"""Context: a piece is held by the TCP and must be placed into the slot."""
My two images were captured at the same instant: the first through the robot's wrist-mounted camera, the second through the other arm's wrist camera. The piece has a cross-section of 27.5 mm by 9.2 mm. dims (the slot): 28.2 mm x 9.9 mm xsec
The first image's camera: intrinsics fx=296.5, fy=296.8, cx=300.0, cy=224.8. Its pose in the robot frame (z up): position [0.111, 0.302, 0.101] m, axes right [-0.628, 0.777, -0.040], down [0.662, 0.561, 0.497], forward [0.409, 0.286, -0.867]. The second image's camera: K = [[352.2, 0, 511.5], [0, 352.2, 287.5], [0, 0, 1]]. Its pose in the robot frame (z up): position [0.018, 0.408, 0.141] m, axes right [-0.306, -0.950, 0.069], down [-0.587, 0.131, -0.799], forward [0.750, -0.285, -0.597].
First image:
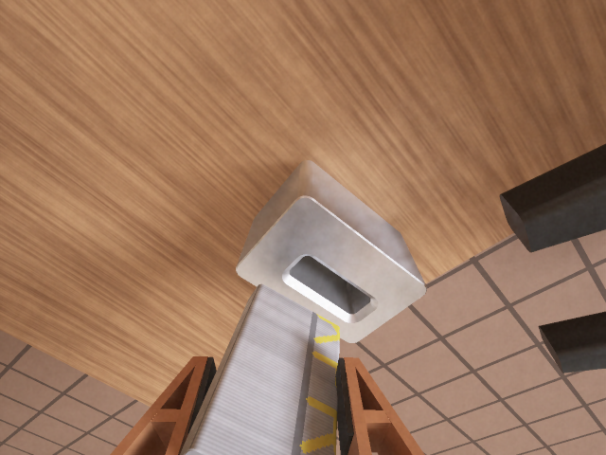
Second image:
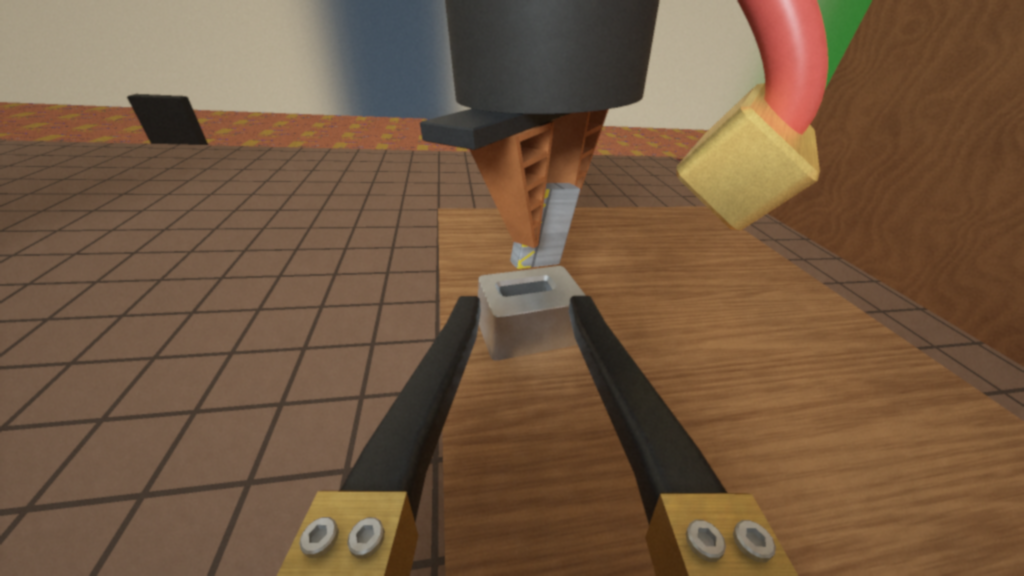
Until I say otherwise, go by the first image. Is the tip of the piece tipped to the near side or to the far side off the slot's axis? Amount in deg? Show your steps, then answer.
If it were straight, the piece would be seen about 47° from end-on
It's seen about 44° from end-on
Its tail end leans 47 - 44 = 3° to the near side, so its tip points to the far side
Answer: far side, 3°

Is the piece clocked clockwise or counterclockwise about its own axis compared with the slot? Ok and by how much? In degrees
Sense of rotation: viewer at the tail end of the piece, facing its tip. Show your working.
Across its tip, its midline runs from (253, 292) to (333, 336)
Matched to the slot, that would run from (256, 287) to (329, 340)
So it's rolled about 9° counterclockwise
Answer: counterclockwise, 9°

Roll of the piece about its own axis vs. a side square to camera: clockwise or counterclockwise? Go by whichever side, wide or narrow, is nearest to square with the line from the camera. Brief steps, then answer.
Across its tip, its midline runs from (253, 292) to (333, 336)
Square to the camera, that would run from (248, 303) to (340, 325)
So it's rolled about 20° clockwise
Answer: clockwise

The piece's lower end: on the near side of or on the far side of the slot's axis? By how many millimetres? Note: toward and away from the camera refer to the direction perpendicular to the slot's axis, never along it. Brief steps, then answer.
The first image: tip at (294, 314), slot at (331, 291)
The second image: tip at (535, 262), slot at (526, 285)
Let g be the gap along the axis, d the offset away from the first image's camera, and s the offset to the right in the first image
s ≈ -11.2 mm
In the first image it looks 6.2 mm out along the axis: 0.67 g + 0.74 d + 0.06 s = 6.2
In the second image it looks 3.5 mm across the axis (right is positive): -0.9 d - 0.44 s = 3.5
Solving: g = 8.5 mm, d = 1.6 mm
Answer: far side, 1.6 mm

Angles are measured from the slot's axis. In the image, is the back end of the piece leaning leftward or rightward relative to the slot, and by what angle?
Leftward, 6°

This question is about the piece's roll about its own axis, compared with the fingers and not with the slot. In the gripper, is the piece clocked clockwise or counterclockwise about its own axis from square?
clockwise
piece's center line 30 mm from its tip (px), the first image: (270, 419)
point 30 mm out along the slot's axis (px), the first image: (337, 383)
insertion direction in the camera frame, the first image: [0.04, -0.50, 0.87]
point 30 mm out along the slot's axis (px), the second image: (531, 235)
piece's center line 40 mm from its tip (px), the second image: (552, 190)
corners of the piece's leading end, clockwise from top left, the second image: (509, 260), (551, 255), (560, 264), (517, 269)
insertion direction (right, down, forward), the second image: [-0.07, 0.80, 0.60]
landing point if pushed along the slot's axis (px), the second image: (533, 274)
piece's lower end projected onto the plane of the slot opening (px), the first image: (295, 294)
